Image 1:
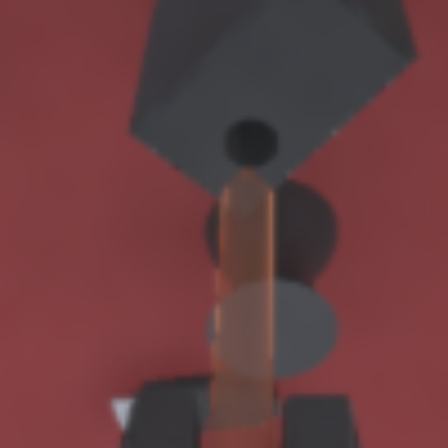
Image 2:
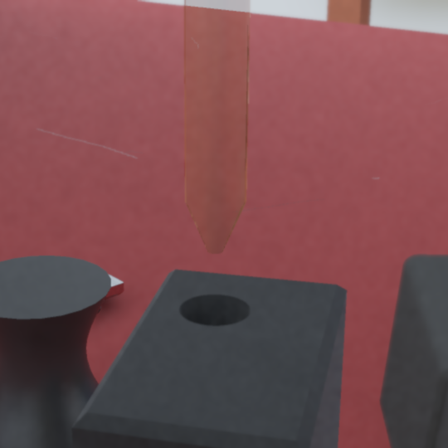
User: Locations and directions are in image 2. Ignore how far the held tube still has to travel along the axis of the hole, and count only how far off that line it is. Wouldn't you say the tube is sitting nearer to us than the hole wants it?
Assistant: No
